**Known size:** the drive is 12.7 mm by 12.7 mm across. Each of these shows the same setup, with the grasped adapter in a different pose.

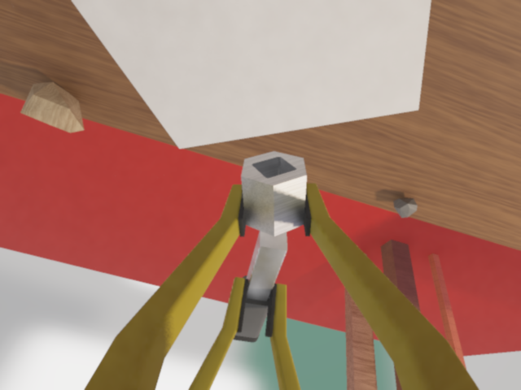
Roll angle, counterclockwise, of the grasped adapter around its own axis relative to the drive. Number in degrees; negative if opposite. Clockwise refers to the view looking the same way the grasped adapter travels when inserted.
29
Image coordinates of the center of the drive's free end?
(273, 238)
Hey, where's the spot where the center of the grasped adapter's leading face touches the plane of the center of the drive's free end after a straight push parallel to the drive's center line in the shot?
(267, 237)
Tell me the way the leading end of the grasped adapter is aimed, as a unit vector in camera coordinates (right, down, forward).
[0.04, 0.83, 0.56]

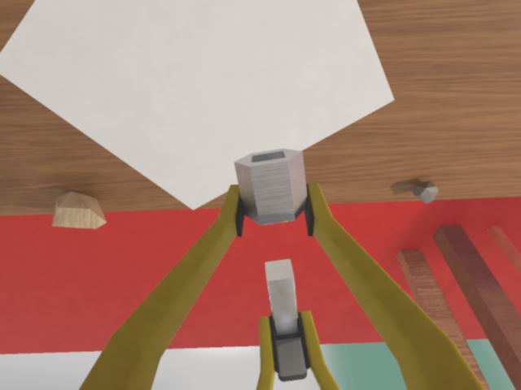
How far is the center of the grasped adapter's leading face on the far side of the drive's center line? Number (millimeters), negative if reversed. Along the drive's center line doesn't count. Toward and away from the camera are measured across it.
0.6
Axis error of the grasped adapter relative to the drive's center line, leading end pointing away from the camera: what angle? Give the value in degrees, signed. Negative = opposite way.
-8
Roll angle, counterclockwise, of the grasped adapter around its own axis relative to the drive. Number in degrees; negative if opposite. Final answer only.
-2
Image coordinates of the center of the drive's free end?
(278, 269)
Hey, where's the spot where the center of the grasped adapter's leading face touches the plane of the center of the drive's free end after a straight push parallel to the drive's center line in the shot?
(282, 268)
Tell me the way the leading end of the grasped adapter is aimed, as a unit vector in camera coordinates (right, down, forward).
[0.15, 0.93, 0.34]
